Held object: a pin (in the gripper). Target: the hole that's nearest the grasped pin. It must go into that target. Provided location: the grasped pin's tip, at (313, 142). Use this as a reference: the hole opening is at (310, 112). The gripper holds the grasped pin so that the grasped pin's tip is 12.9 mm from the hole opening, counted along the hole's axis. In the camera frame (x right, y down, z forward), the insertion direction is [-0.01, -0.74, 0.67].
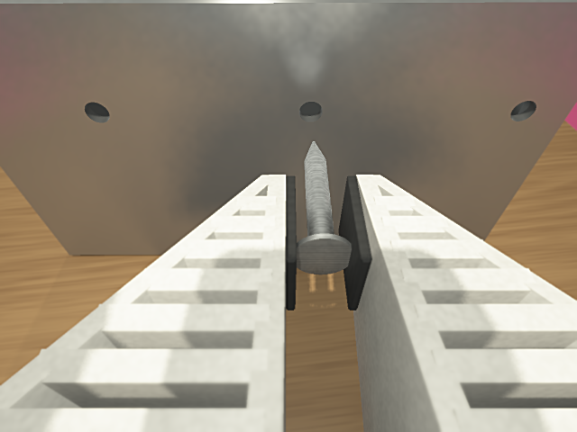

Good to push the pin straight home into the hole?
Yes. It's lined up and straight, so push it straight in.
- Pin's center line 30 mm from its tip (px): (321, 246)
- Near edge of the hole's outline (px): (309, 101)
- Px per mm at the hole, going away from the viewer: 3.5
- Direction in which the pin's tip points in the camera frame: [0.00, -0.74, 0.67]
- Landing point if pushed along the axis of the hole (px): (310, 111)
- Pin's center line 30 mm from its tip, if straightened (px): (322, 247)
